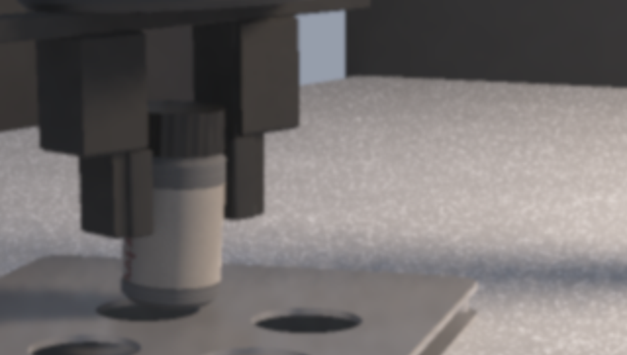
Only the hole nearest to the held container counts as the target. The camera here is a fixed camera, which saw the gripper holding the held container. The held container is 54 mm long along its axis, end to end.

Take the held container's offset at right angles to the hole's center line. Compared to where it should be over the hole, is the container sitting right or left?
right
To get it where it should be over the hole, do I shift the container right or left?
left
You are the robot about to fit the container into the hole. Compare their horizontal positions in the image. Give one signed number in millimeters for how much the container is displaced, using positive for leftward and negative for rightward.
-6 mm
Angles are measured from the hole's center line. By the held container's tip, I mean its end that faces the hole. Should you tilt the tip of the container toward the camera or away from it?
toward
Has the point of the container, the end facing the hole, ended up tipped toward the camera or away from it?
Away from it
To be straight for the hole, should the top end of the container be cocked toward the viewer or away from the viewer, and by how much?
Away from the viewer, 2°
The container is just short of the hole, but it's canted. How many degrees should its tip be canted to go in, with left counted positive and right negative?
-3°
